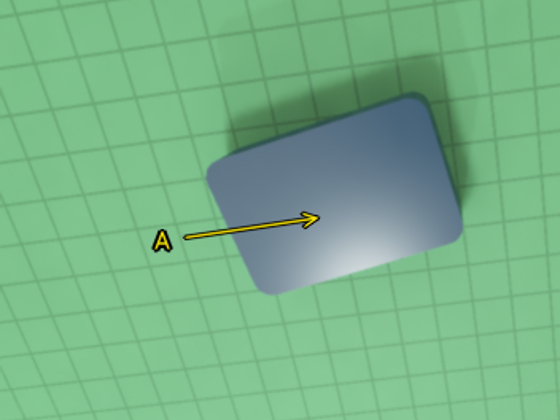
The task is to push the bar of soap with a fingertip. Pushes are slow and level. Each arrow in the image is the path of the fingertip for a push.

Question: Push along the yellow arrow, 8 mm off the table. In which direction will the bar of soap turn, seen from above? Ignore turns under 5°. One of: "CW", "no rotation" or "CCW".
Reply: CCW
